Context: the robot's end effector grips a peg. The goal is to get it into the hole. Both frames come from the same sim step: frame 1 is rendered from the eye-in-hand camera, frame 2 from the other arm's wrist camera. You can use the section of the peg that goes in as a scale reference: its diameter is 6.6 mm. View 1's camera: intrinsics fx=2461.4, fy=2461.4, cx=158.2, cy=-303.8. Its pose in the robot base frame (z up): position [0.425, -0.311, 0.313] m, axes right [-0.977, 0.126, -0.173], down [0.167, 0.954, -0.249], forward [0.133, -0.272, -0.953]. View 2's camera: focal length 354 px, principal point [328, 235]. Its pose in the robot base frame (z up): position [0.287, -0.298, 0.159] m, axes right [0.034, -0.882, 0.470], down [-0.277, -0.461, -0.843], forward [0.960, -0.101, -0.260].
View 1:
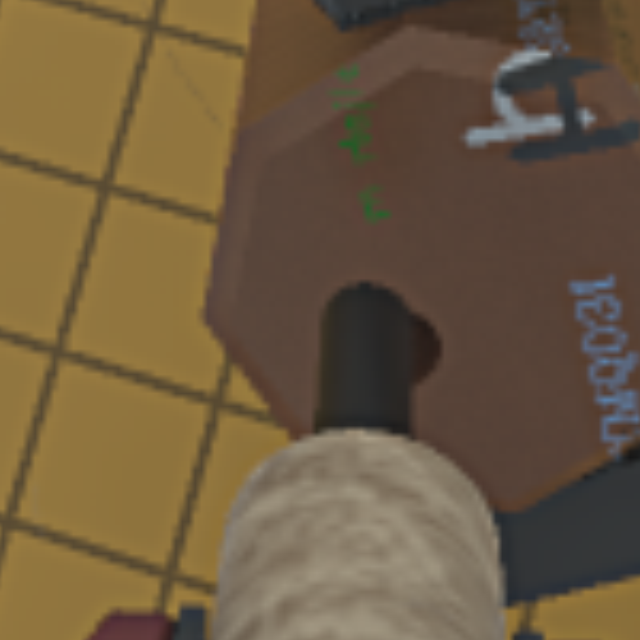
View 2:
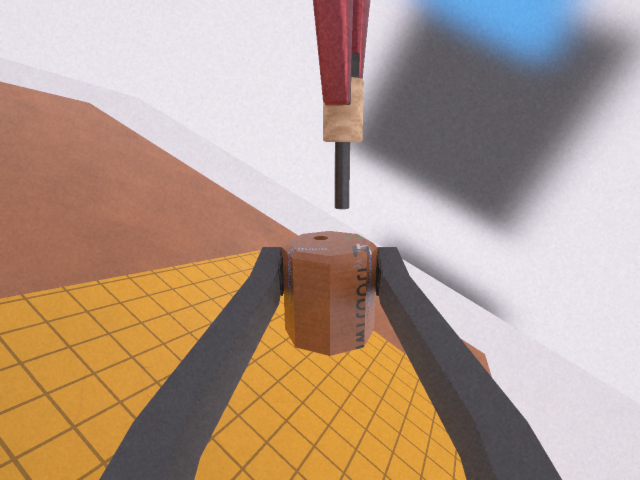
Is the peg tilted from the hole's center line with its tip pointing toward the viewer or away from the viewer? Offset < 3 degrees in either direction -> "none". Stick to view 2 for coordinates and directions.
none
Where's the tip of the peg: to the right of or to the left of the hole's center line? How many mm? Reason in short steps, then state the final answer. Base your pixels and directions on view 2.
Tip at [341, 207], hole at [320, 238]
Gap along the axis ≈ 14.0 mm
Pushed straight in, it lands at [341, 237]
Its miss has a component of 20.8 px to the right
Scale that way ≈ 2.19 px/mm
Offset = 20.8 / 2.19 = 9.5 mm
Final answer: Right, 9.5 mm
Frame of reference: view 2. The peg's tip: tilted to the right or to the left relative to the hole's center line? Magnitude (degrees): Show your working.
Tip at [341, 207]
30 mm back along its center line: [342, 138]
If it were straight, that would be at [342, 138]
The difference has a component of 0.0 px to the right
At about 2.36 px/mm, that's 0.0 / 2.36 = 0.0 mm
Its tail end leans asin(0.0 / 30) = 0° that way
Final answer: 0 degrees
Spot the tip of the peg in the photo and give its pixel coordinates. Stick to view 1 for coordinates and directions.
[366, 325]
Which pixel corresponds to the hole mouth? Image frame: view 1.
[397, 348]
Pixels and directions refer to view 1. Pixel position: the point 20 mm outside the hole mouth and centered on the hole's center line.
[397, 487]
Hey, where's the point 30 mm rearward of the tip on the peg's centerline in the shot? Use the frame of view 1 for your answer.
[360, 563]
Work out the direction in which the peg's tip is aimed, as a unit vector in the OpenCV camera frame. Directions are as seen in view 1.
[0.10, -0.23, 0.97]
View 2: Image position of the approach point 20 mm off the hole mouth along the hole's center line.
[320, 194]
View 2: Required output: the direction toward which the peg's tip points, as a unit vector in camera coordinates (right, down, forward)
[0.00, 0.96, 0.28]
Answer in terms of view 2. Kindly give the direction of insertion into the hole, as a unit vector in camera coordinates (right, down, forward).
[0.00, 0.96, 0.28]
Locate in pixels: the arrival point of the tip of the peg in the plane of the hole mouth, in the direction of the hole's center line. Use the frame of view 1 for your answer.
[369, 238]
